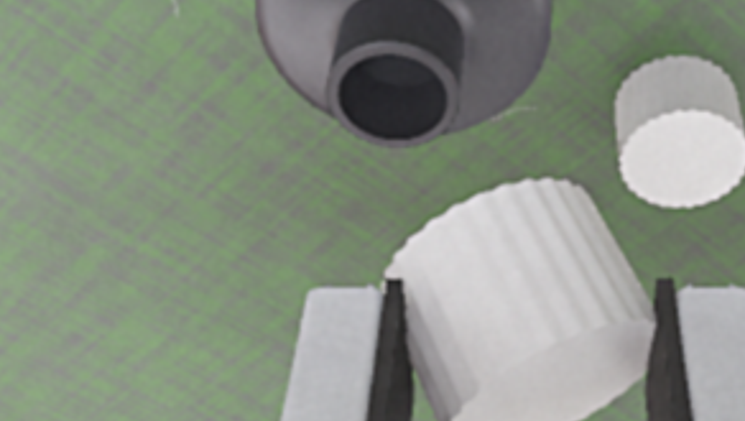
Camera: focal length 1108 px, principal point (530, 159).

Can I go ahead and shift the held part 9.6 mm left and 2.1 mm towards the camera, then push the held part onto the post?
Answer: Not yet. Tilt the held part's rear end 27 degrees left and 12 degrees towards the camera, pivoting on its leading end. Then make that move, and guide it straight on.

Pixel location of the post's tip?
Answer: (392, 98)

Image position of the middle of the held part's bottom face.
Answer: (488, 251)

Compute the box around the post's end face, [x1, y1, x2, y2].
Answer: [325, 44, 459, 149]

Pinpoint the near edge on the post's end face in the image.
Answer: (395, 44)

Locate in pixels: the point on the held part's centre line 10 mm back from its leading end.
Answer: (540, 353)

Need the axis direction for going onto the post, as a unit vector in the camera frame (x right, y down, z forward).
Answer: [0.00, -0.66, 0.75]

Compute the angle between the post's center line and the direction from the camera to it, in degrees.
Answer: 39 degrees

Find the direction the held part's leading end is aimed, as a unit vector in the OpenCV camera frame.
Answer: [-0.43, -0.76, 0.49]

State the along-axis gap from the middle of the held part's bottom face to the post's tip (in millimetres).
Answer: 16.4 mm

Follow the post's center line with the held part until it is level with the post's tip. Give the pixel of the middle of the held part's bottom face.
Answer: (493, 126)

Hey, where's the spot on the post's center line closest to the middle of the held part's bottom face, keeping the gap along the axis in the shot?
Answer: (373, 222)
